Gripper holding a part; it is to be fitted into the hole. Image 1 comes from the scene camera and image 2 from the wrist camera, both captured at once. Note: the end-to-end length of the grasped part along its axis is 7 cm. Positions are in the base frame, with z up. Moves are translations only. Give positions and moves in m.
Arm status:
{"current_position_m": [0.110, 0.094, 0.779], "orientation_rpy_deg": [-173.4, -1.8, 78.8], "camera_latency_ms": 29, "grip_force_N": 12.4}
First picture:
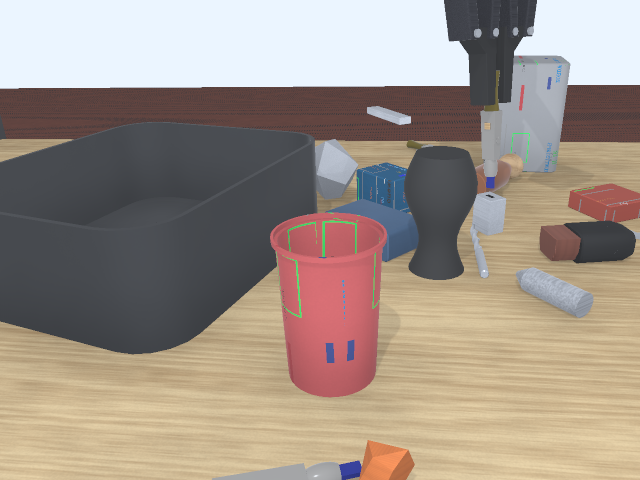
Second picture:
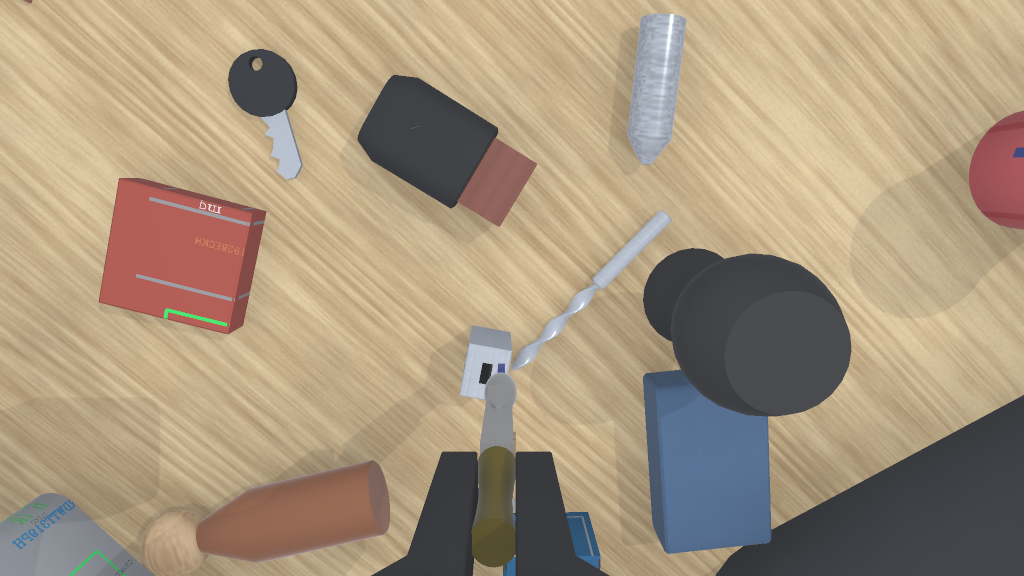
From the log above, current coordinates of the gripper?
[0.110, 0.094, 0.779]

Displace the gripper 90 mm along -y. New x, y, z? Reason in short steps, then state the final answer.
Now at [0.110, 0.094, 0.779]
Move by [0.000, -0.090, 0.000]
x: 0.110 + 0.000 = 0.110
y: 0.094 - 0.090 = 0.004
z: 0.779 + 0.000 = 0.779
Answer: [0.110, 0.004, 0.779]
